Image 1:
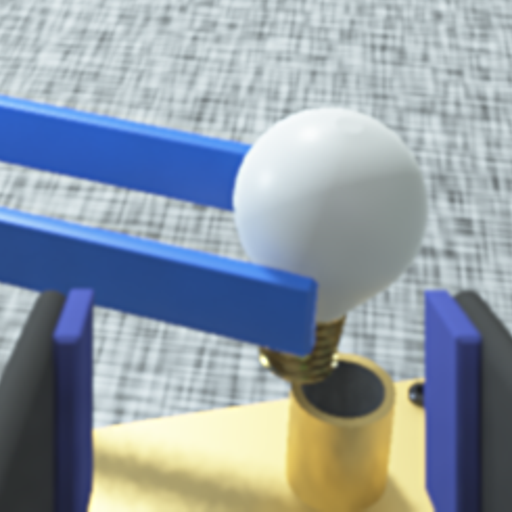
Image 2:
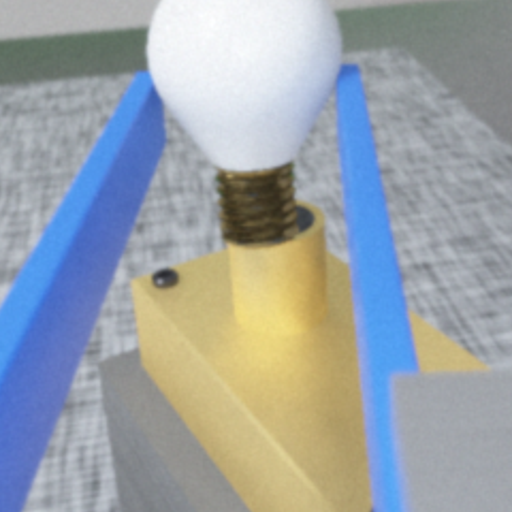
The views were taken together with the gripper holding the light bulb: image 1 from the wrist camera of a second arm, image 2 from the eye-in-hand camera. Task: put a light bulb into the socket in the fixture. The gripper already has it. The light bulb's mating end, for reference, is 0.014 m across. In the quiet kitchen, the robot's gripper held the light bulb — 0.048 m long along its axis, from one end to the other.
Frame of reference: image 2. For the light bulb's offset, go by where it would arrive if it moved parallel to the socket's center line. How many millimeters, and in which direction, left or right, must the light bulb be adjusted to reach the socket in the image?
3.1 mm, right
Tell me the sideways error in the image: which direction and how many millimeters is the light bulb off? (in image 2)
Left, 3.1 mm
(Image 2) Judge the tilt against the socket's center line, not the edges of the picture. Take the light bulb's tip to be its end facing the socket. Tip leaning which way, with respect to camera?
Toward the camera.
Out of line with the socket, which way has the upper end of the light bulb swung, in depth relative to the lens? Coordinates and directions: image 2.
Away from the lens
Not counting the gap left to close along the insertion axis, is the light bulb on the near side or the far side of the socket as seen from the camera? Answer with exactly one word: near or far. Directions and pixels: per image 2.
near
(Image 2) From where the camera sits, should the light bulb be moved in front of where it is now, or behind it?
behind
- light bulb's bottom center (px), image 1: x=295, y=357
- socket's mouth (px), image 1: x=343, y=388
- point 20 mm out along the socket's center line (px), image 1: x=351, y=292
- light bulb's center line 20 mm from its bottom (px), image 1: x=316, y=265
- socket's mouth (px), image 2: x=276, y=219
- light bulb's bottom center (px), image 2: x=259, y=235
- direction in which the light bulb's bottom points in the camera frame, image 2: [0.06, 0.97, 0.25]
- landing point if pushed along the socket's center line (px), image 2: x=260, y=244
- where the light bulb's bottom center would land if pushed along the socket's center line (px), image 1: x=295, y=366
